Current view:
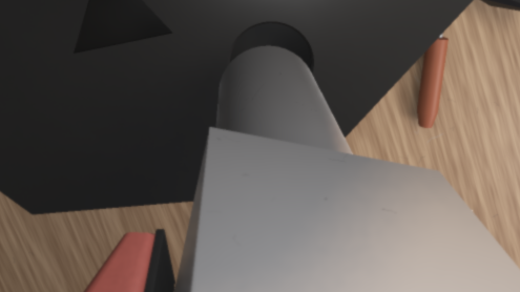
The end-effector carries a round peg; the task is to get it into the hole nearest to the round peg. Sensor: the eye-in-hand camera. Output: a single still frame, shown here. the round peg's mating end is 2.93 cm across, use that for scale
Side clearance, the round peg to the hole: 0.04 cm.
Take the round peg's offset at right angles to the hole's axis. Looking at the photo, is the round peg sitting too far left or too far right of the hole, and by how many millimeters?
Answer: Too far left, 3.2 mm
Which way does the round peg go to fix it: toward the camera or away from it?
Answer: Away from the camera, 1.1 mm.
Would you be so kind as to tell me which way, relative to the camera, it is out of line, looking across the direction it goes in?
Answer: Toward the camera
